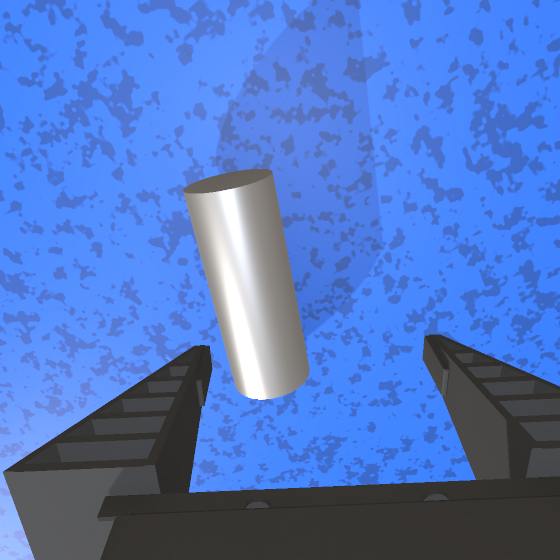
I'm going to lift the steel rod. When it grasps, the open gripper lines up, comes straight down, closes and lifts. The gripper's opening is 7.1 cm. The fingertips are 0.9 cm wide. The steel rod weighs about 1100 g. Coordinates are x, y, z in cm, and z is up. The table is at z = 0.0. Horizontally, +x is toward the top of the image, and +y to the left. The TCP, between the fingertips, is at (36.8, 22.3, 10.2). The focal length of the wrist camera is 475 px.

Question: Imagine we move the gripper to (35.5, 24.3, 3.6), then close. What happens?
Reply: It slips out of the fingers as they lift.

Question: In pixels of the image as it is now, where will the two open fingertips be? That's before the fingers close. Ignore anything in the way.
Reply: (186, 305) and (336, 298)

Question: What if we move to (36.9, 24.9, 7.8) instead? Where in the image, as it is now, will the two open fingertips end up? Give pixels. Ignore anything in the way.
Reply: (150, 320) and (336, 311)

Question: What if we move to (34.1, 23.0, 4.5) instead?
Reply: (214, 339) and (366, 332)

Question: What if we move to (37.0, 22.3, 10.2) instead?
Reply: (210, 352) and (423, 342)

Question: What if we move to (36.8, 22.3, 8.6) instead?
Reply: (216, 333) and (410, 324)
